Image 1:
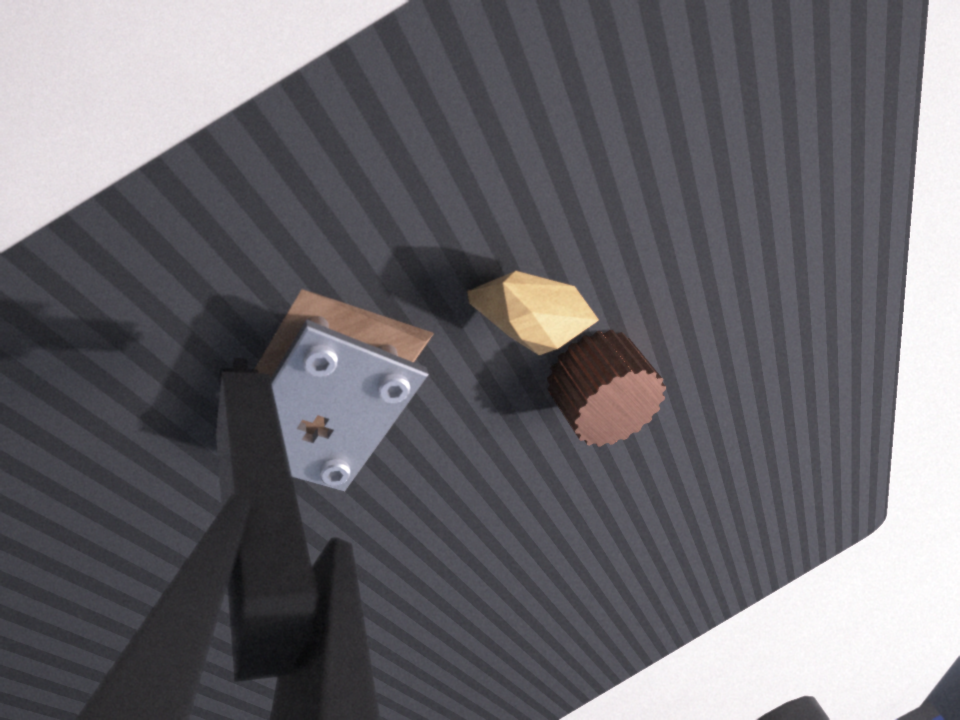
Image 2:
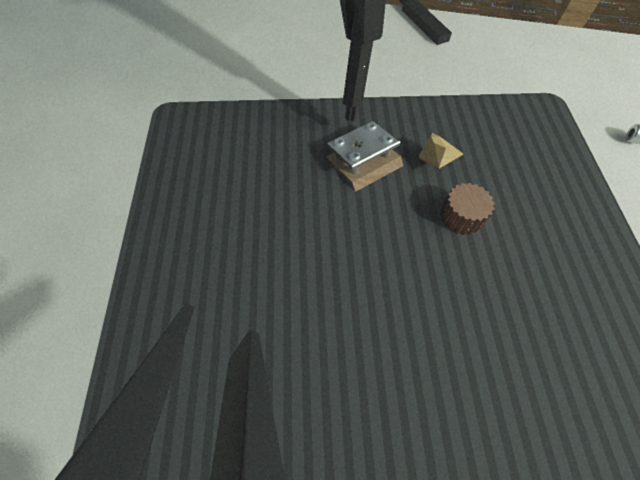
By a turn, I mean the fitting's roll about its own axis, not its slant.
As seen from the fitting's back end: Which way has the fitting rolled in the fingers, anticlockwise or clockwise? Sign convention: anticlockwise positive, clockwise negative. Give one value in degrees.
20
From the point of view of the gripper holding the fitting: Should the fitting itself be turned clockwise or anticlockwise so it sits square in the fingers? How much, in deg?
Clockwise, 20°
